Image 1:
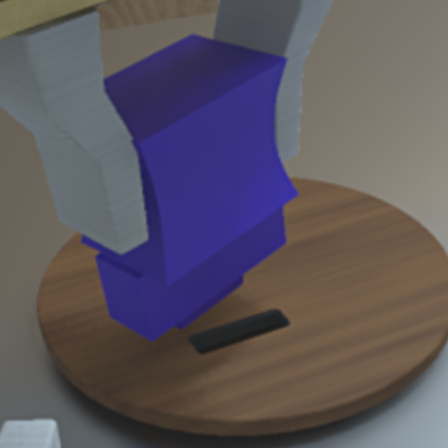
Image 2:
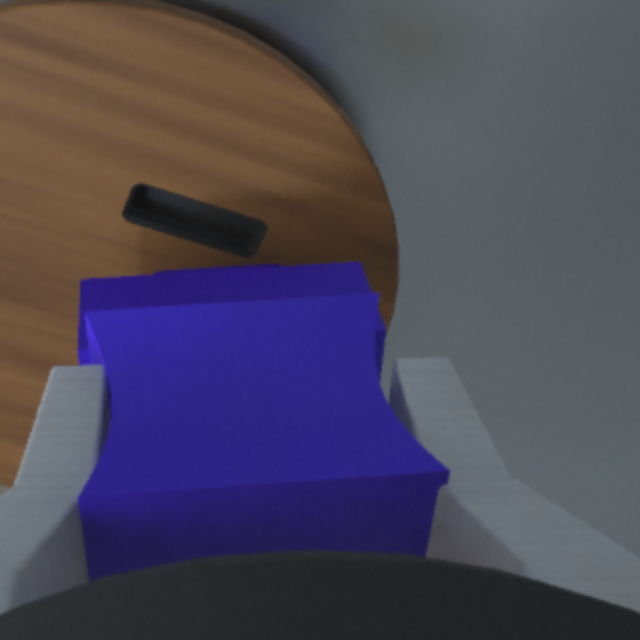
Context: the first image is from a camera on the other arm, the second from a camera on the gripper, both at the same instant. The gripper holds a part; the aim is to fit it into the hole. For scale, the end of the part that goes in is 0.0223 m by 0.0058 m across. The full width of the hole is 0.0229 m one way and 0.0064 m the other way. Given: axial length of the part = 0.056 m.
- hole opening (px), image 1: (239, 330)
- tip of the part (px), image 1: (205, 302)
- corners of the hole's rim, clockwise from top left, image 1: (190, 337), (275, 309), (288, 324), (200, 353)
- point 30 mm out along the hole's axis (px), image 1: (233, 224)
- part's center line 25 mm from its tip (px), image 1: (190, 213)
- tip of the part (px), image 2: (217, 280)
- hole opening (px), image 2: (195, 221)
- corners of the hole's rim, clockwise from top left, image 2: (137, 186), (264, 225), (250, 254), (125, 216)
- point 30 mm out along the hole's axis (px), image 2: (197, 330)
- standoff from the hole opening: 7.0 mm
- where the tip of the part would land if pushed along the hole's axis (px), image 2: (216, 257)
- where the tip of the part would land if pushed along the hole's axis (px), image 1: (207, 325)
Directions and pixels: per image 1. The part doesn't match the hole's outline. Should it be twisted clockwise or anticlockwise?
clockwise
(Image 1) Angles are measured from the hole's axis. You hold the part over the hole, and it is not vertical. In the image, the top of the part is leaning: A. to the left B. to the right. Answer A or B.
A
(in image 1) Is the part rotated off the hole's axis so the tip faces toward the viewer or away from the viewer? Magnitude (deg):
1° away
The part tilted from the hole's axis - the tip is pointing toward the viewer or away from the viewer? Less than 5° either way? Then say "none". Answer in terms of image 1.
none
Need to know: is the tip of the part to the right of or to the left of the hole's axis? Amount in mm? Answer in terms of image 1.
7.7 mm left
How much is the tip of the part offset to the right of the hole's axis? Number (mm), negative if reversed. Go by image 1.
-7.7
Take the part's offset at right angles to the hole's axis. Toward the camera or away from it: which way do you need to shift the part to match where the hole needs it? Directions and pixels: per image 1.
Toward
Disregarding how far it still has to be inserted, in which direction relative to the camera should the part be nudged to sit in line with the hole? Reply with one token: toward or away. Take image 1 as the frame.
toward
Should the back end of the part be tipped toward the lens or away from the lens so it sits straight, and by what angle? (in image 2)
Toward the lens, 2°
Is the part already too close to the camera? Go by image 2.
No
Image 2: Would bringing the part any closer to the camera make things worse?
No
